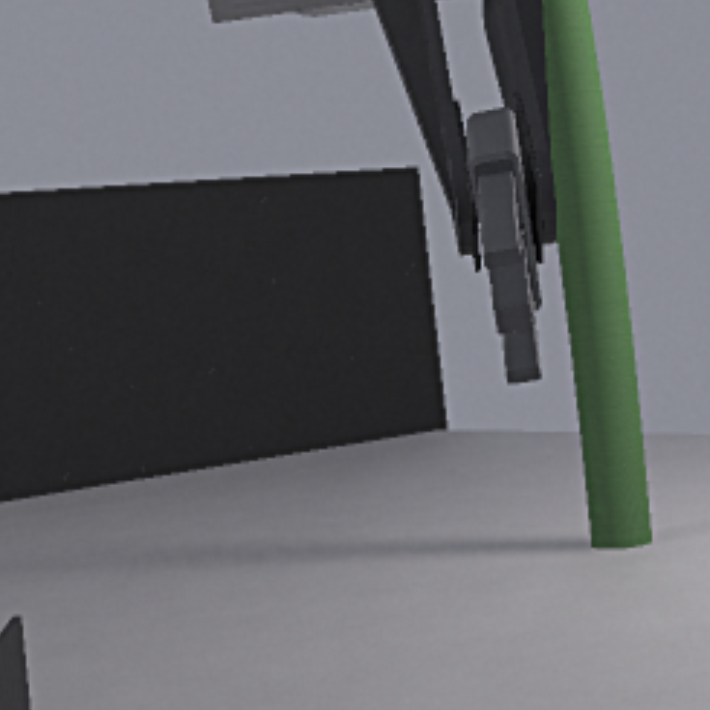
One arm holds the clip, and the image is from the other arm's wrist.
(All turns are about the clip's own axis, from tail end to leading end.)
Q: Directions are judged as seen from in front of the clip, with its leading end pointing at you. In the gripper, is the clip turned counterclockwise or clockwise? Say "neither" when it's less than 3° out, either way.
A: Counterclockwise
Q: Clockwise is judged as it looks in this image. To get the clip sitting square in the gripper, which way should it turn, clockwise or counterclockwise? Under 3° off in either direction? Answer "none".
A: Clockwise
